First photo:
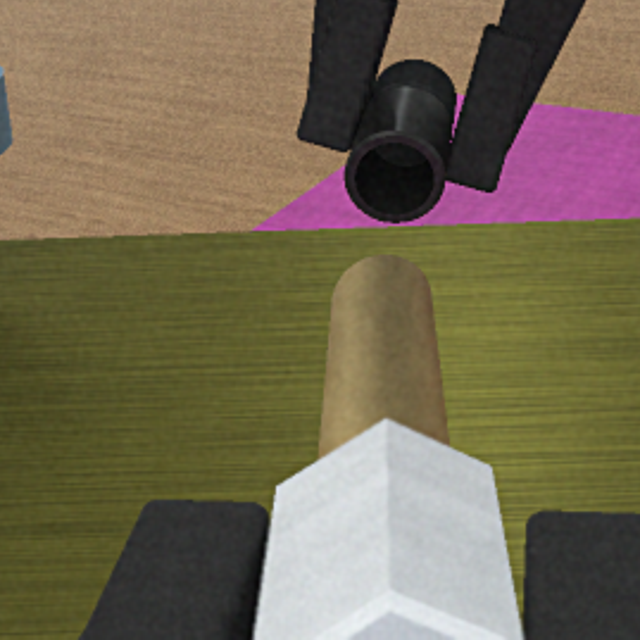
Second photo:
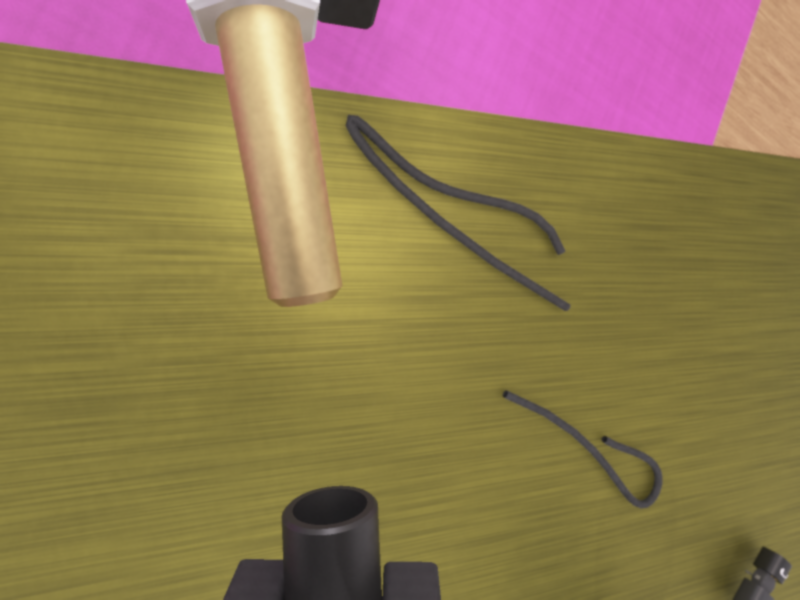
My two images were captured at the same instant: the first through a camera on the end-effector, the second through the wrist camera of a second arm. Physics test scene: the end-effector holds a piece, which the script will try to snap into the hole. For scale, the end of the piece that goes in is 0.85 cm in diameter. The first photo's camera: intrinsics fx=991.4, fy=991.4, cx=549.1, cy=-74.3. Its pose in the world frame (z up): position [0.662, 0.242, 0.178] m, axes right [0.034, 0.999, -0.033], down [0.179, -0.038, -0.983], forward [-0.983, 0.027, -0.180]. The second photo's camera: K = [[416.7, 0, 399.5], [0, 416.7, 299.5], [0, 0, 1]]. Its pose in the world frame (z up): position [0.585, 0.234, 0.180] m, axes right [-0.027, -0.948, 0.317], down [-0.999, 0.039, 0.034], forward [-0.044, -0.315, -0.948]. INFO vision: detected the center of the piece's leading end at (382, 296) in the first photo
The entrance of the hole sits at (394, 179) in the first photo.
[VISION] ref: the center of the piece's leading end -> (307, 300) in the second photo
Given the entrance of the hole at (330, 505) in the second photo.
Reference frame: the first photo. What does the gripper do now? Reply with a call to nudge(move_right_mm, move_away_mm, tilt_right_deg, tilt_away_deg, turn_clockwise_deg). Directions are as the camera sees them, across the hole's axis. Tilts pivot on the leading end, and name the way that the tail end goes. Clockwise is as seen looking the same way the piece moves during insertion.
nudge(-1.4, 2.0, -6, 9, 0)
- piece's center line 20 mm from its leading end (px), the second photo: (275, 118)
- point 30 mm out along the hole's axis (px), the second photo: (319, 254)
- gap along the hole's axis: 24.4 mm
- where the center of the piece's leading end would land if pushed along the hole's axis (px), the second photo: (316, 514)
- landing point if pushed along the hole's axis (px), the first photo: (410, 165)
